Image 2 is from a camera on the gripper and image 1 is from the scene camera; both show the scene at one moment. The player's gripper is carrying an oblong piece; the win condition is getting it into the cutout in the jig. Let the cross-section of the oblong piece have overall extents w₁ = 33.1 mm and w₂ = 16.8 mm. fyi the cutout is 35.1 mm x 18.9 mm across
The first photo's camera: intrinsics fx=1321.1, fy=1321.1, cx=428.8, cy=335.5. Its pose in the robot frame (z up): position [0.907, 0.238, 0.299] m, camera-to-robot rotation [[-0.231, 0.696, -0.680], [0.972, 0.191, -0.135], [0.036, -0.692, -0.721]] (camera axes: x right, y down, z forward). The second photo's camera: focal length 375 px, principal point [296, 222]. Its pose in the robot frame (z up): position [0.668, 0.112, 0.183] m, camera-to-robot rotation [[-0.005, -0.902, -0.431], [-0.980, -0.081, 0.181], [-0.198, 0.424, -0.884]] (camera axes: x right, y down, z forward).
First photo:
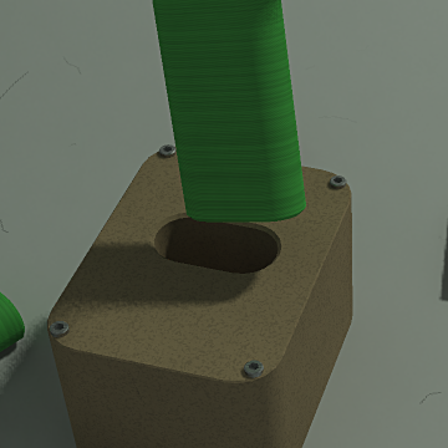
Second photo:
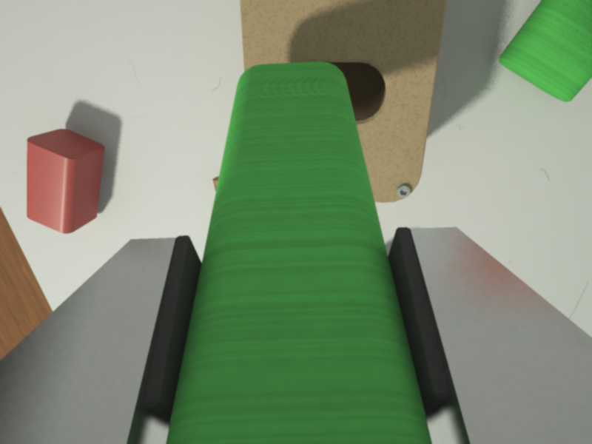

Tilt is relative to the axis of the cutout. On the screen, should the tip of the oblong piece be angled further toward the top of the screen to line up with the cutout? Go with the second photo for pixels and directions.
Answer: No
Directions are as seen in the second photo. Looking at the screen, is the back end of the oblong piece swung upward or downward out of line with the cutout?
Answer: downward
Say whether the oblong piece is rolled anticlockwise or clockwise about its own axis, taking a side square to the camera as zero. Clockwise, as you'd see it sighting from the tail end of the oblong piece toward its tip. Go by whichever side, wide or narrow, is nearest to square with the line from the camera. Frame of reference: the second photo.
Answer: anticlockwise
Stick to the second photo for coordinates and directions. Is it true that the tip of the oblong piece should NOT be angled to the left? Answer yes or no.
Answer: yes
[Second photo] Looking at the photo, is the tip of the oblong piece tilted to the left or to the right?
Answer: To the left.
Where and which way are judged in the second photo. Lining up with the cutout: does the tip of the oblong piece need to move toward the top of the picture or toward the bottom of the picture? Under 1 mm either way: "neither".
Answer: down
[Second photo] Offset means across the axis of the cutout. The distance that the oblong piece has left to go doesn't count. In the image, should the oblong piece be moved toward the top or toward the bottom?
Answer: Bottom
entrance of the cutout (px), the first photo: [215, 242]
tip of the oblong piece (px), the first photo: [246, 213]
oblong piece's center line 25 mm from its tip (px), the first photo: [233, 121]
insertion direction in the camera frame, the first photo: [-0.04, 0.69, 0.72]
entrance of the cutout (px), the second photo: [332, 92]
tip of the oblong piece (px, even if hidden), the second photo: [291, 88]
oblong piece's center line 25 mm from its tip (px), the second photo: [292, 134]
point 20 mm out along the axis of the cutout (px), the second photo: [325, 100]
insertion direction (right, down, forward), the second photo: [0.20, -0.42, 0.88]
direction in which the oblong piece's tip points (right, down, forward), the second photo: [-0.02, -0.72, 0.69]
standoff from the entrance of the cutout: 15 mm
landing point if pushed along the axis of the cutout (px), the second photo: [301, 83]
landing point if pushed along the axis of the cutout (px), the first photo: [250, 255]
